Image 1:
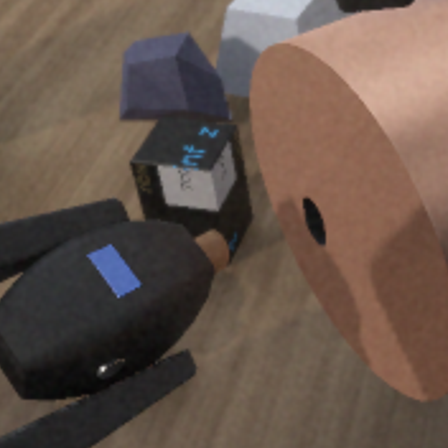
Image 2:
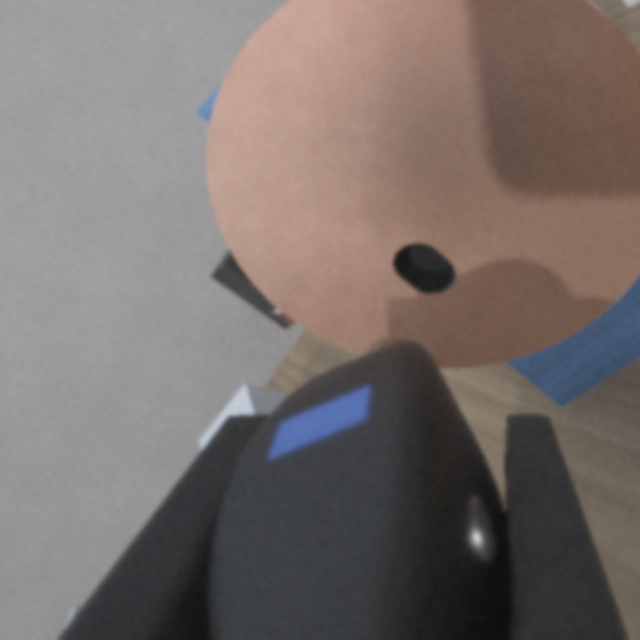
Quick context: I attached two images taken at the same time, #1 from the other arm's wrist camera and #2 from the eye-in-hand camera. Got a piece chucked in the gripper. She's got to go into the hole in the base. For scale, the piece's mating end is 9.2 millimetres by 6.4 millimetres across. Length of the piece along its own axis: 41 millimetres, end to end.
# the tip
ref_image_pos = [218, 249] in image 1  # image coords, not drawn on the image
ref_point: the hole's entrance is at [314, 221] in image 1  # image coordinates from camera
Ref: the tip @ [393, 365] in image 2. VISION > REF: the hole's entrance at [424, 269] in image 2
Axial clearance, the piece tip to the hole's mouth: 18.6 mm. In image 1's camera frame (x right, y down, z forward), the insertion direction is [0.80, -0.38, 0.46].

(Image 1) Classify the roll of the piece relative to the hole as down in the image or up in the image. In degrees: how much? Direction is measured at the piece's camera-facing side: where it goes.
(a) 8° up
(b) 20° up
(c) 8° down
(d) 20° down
d
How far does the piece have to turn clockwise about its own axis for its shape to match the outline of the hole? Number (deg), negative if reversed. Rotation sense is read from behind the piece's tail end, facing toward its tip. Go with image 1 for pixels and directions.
-20
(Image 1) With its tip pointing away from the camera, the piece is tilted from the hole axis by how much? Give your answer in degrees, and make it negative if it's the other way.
10
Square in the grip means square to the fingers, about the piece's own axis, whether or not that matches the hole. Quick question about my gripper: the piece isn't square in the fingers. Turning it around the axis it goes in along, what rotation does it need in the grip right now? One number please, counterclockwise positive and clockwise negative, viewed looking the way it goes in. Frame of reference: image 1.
-23°
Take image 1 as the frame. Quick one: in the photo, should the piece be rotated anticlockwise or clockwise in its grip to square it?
It should be rotated clockwise in its grip.
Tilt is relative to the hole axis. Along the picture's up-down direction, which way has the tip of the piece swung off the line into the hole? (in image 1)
Upward
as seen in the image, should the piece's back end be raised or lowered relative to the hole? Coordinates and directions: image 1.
it should be raised.
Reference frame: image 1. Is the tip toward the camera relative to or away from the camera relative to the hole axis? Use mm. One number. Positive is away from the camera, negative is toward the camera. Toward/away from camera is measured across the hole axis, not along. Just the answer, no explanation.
1.6
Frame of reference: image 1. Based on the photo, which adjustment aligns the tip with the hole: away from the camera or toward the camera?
Toward
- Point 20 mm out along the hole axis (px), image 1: [220, 265]
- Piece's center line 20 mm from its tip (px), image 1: [122, 298]
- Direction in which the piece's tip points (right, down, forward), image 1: [0.70, -0.37, 0.61]
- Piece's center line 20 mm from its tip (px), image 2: [379, 491]
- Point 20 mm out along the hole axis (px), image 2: [414, 364]
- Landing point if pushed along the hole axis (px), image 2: [406, 276]
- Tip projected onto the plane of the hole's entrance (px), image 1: [305, 209]
